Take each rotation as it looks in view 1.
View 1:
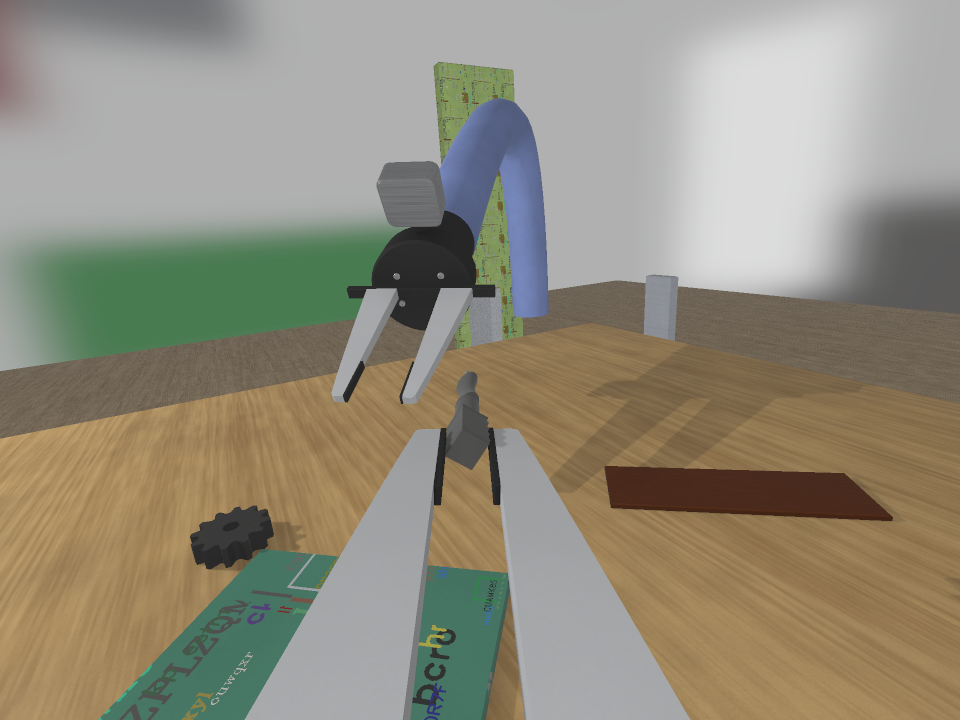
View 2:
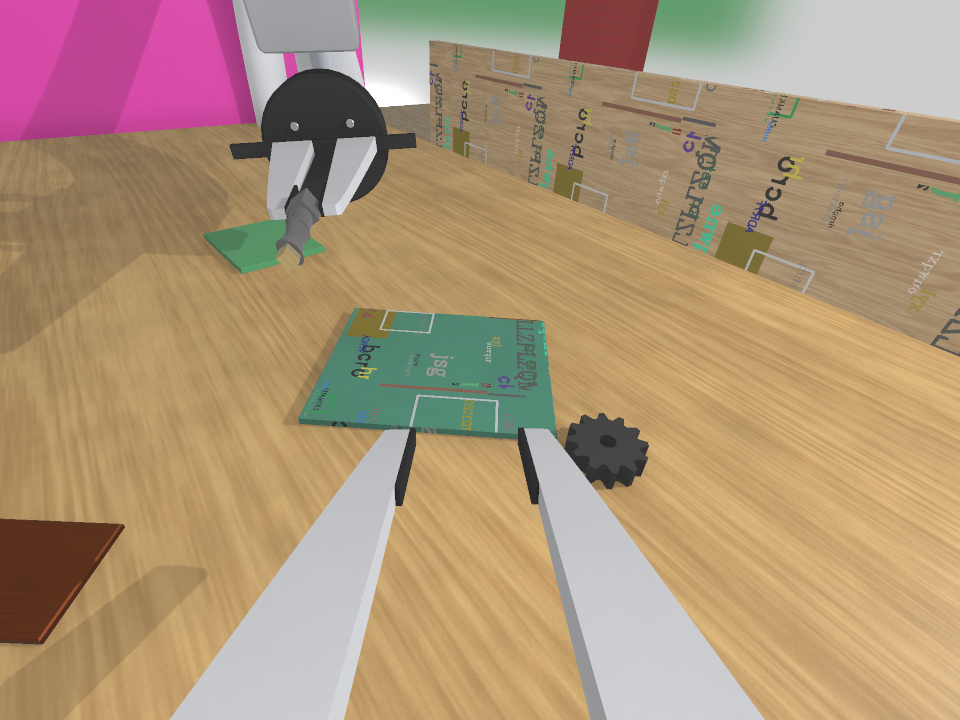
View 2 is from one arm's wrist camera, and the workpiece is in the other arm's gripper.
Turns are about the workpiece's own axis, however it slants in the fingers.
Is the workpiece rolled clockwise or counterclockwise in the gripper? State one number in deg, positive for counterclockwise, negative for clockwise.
-31
